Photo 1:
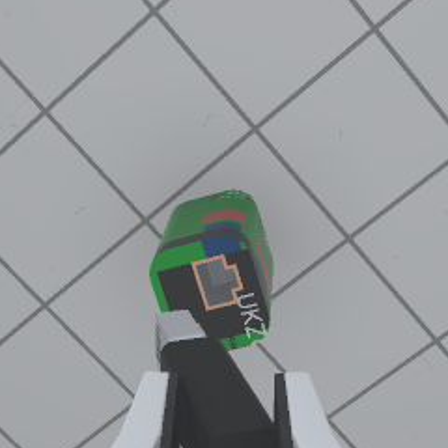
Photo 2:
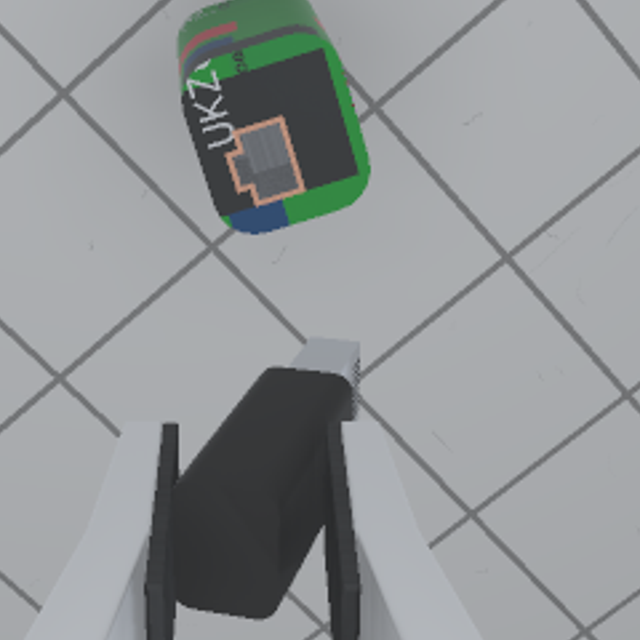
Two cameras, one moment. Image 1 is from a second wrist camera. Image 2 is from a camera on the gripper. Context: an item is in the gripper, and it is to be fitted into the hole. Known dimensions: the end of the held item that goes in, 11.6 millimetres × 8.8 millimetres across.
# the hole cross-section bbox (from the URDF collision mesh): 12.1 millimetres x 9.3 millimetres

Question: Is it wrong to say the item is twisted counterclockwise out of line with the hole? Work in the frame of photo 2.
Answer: Yes
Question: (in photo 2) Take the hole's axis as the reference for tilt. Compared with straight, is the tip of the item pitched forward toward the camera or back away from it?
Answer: The tip is pitched back away from the camera.
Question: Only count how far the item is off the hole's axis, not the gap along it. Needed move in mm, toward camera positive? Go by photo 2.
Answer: 12.3 mm
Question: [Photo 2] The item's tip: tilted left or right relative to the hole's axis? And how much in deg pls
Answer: 19 degrees right
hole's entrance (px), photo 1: [215, 282]
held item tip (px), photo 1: [171, 336]
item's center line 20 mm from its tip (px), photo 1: [198, 385]
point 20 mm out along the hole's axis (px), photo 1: [208, 312]
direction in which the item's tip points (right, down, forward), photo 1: [-0.29, -0.41, 0.87]
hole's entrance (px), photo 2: [269, 161]
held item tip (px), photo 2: [335, 379]
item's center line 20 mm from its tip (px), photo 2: [295, 440]
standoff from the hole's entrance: 61.0 mm
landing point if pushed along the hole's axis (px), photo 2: [292, 226]
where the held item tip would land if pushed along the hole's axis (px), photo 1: [199, 240]
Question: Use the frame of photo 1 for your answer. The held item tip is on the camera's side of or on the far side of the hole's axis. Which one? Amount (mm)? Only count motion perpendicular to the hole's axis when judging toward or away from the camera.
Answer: 10.4 mm to the camera's side
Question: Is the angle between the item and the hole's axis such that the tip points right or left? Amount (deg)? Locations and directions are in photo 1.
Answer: 21 degrees left
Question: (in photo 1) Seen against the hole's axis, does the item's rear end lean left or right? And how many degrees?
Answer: 21 degrees right
